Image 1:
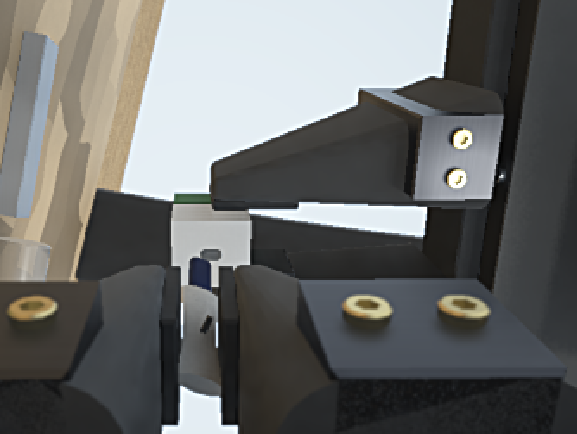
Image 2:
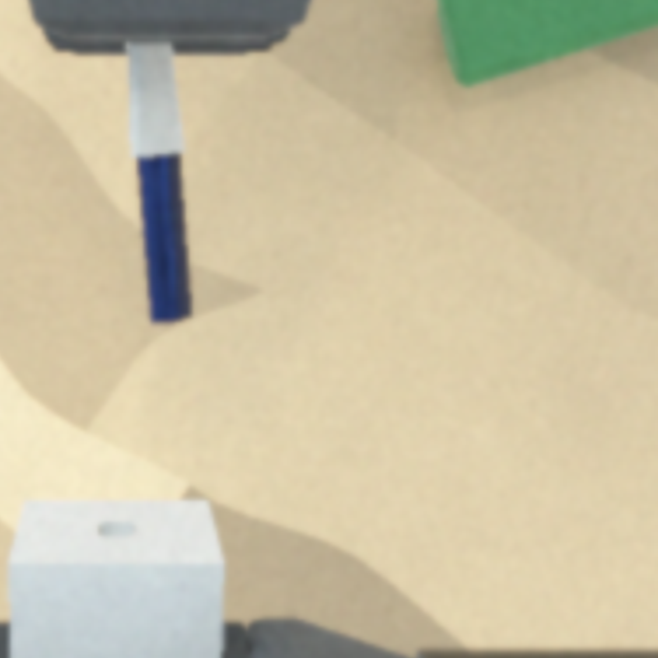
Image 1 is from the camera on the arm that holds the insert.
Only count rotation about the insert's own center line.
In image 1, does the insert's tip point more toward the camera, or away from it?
away
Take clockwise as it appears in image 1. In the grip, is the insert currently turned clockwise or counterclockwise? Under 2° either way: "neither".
clockwise
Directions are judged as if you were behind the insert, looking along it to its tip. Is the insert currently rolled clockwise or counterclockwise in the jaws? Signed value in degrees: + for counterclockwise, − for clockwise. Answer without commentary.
-24.2
